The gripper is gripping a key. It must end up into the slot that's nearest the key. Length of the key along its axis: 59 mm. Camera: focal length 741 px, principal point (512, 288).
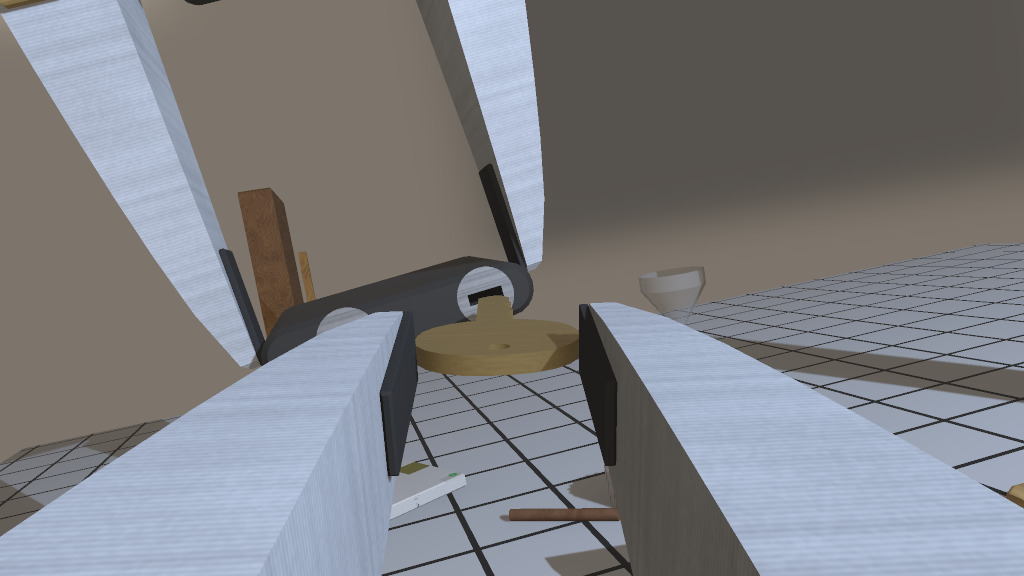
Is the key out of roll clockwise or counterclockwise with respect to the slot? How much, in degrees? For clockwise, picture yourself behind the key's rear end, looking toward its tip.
Clockwise, 13°

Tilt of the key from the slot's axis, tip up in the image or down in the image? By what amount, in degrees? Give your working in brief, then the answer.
Tip at (496, 300)
50 mm back along its center line: (497, 351)
If it were straight, that would be at (562, 326)
The difference has a component of 24.3 px down in the image
At about 6.02 px/mm, that's 24.3 / 6.02 = 4.0 mm
Its rear end leans asin(4.0 / 50) = 5° that way, so its tip points up in the image
=> Up, 5°

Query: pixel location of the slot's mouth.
(485, 295)

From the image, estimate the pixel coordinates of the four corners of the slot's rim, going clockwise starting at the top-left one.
(467, 295), (501, 285), (504, 296), (470, 306)

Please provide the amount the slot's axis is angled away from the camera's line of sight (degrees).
13°

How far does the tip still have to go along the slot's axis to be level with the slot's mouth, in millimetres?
Hard to tell when looking along the axis: about 0 to 10 mm. A side view would settle it.

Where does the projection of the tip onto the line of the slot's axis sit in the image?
(492, 298)

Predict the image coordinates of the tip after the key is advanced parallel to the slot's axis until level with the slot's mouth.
(489, 297)
